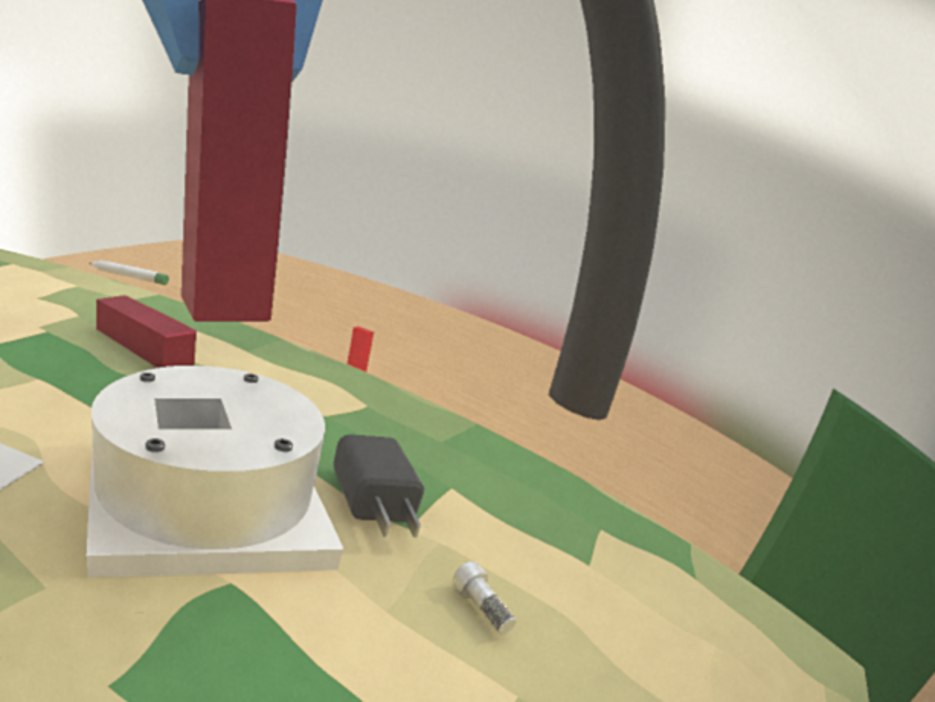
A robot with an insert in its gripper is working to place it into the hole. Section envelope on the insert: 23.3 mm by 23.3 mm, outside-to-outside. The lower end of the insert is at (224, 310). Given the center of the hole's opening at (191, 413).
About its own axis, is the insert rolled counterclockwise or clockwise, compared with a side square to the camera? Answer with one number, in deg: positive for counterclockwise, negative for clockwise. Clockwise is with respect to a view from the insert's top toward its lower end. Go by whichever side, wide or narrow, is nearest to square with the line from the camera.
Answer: +14
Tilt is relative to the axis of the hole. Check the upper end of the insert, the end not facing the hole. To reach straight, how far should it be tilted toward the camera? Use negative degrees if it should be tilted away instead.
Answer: -2°
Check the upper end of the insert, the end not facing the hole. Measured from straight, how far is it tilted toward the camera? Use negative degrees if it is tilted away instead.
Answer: 2°
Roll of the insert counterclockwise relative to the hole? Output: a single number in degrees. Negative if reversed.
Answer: +3
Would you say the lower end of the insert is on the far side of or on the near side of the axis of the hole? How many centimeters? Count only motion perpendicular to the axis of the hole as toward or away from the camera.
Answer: 1.65 cm to the near side
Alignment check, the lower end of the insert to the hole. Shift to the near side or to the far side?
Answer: far side
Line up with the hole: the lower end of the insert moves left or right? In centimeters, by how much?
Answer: 0.84 cm left
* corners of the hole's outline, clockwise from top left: (154, 398), (221, 398), (232, 429), (158, 429)
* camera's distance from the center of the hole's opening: 21.8 cm
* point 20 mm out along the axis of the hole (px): (194, 362)
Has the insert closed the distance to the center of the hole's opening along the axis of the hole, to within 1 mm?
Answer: no
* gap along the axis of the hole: 4.45 cm
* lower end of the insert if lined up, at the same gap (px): (198, 295)
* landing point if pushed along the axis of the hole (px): (213, 435)
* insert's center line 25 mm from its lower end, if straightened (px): (229, 231)
